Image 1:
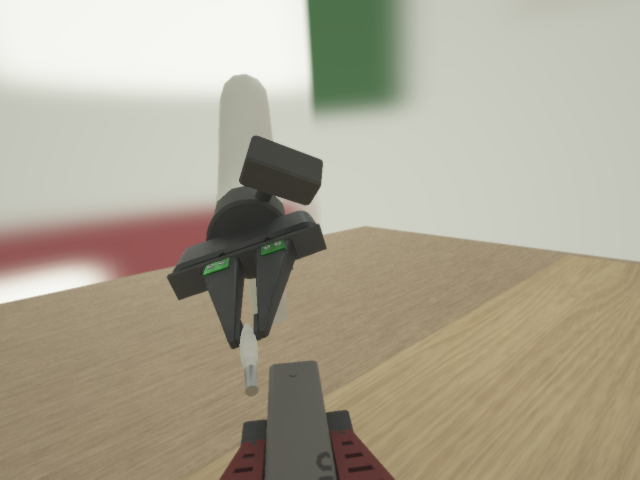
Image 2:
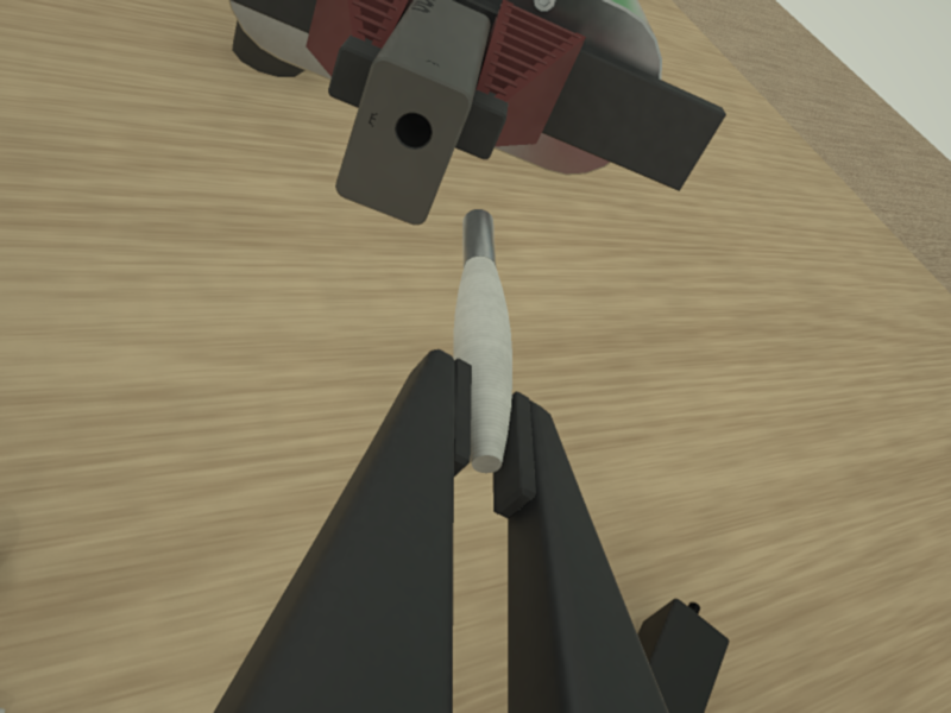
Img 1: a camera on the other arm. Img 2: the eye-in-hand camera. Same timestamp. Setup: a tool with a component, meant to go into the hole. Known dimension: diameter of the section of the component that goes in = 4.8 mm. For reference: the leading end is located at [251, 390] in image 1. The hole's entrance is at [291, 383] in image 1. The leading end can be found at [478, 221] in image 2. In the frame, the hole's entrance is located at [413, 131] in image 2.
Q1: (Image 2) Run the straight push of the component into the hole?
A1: No. Tilt the component's back end 7 deg left and 6 deg towards the camera, pivoting on its leading end. Move the component 13 mm left and 9 mm towards the camera. Then slide it straight in.
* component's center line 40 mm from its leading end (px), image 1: [247, 333]
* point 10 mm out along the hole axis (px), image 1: [290, 362]
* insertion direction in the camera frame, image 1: [0.12, 0.33, -0.94]
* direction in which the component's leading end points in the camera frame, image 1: [0.25, 0.23, -0.94]
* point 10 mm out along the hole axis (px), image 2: [403, 155]
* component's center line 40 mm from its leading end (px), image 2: [484, 415]
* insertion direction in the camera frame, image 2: [0.07, -0.59, 0.80]
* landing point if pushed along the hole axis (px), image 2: [480, 204]
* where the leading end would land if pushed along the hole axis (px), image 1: [250, 404]
